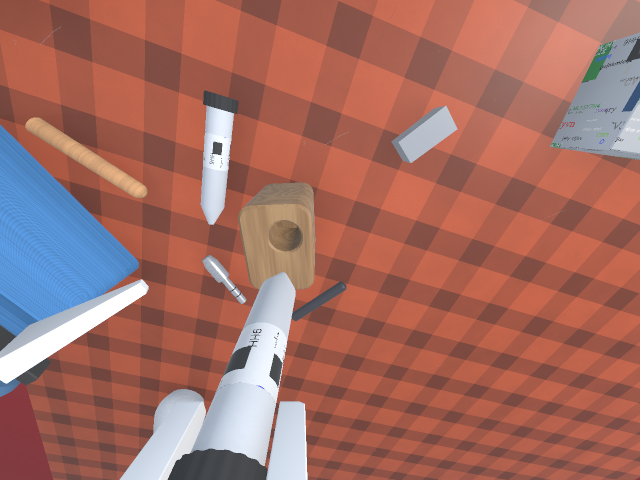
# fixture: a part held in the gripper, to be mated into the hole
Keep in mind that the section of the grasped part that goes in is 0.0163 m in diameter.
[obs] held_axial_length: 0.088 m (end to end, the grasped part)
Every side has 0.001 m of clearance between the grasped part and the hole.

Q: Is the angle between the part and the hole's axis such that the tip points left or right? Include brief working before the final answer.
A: Tip at [282, 275]
50 mm back along its center line: [258, 356]
If it were straight, that would be at [262, 357]
The difference has a component of 4.2 px left
At about 3.11 px/mm, that's 4.2 / 3.11 = 1.4 mm
Its tail end leans asin(1.4 / 50) = 2° that way, so its tip points right
So: right
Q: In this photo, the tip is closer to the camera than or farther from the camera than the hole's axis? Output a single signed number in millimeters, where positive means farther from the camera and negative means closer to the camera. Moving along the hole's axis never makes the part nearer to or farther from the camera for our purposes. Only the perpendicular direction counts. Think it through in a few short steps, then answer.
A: Tip at [282, 275], hole at [284, 237]
Gap along the axis ≈ 17.0 mm
Pushed straight in, it lands at [286, 259]
Its miss has a component of 21.0 px farther from the camera
Scale that way ≈ 1.58 px/mm
Offset = 21.0 / 1.58 = 13.3 mm
So: 13.3
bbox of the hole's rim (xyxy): [268, 222, 301, 252]
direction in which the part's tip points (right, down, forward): [0.02, -0.41, 0.91]
